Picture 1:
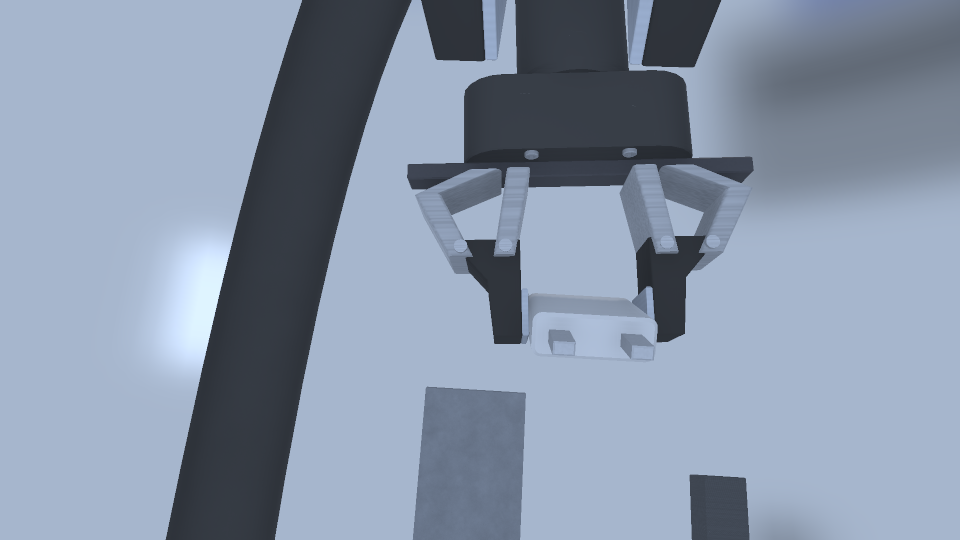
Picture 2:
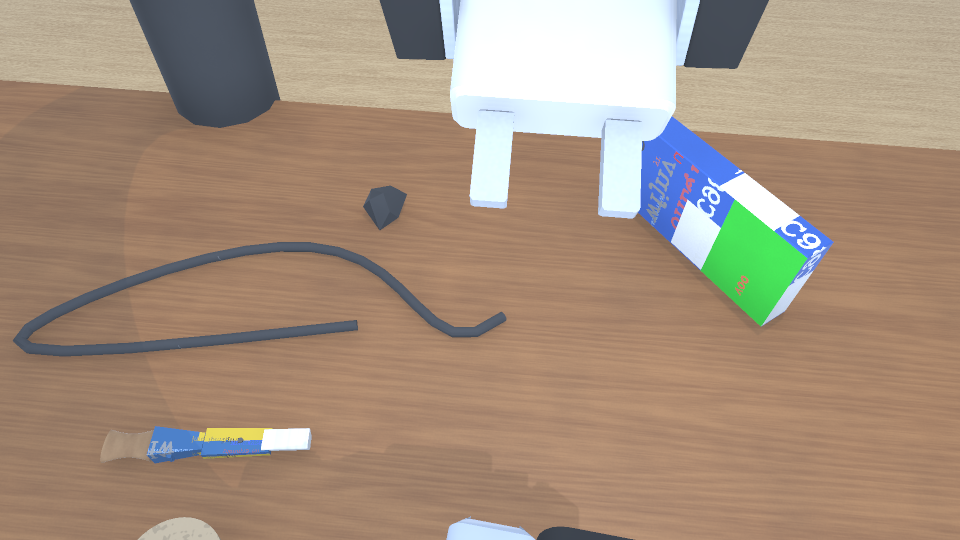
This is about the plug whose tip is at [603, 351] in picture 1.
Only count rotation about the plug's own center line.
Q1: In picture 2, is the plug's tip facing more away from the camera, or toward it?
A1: Toward
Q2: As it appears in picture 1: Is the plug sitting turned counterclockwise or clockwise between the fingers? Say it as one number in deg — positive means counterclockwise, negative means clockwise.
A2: -4
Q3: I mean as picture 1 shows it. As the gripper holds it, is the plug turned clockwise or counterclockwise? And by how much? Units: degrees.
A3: 4° clockwise
